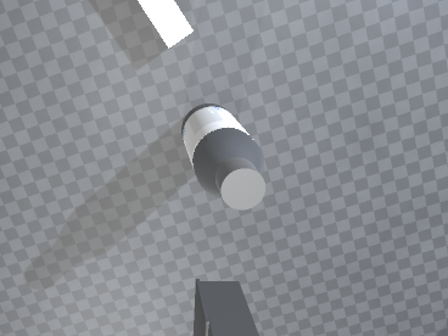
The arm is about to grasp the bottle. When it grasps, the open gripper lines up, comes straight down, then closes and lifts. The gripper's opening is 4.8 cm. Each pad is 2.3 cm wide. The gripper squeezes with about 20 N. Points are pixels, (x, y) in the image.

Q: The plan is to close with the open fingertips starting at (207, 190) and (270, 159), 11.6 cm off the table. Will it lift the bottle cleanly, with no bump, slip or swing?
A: Yes.
